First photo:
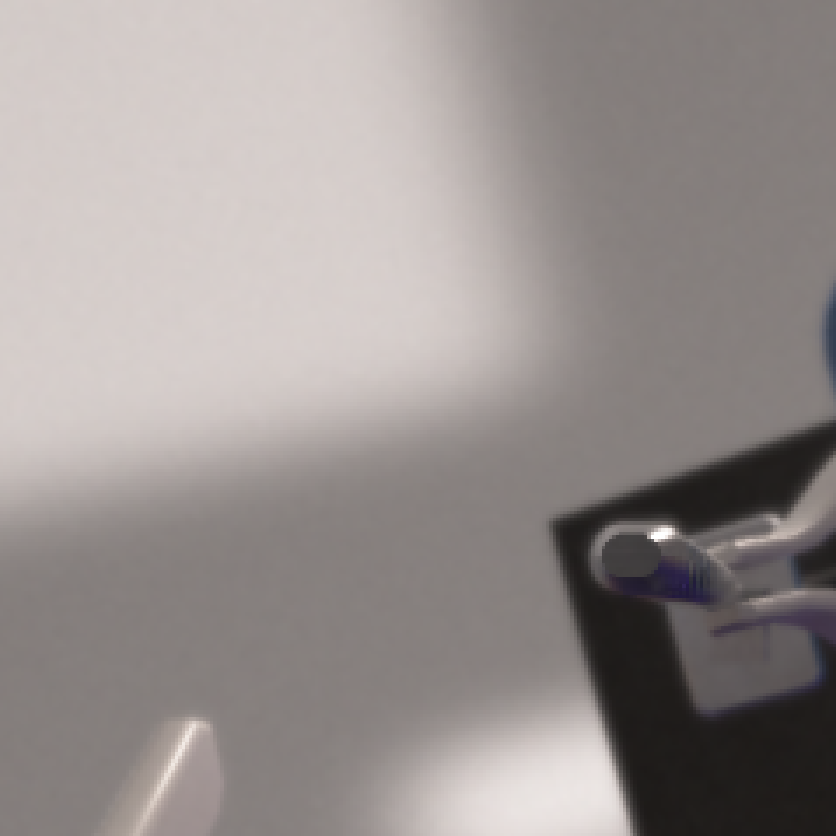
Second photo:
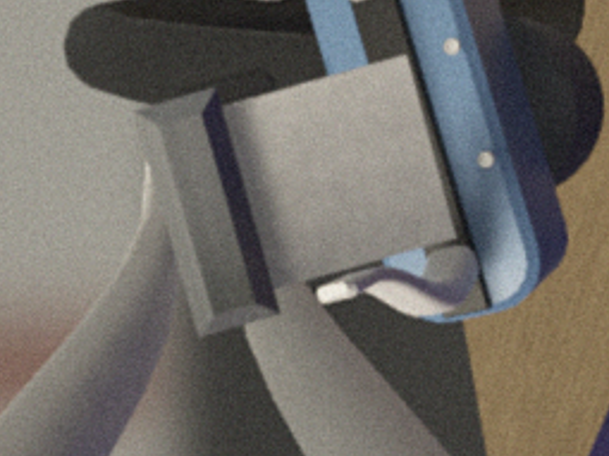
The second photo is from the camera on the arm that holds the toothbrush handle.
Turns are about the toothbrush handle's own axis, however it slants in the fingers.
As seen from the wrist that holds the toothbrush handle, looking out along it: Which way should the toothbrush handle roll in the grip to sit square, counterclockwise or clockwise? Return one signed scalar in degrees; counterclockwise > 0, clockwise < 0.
-16
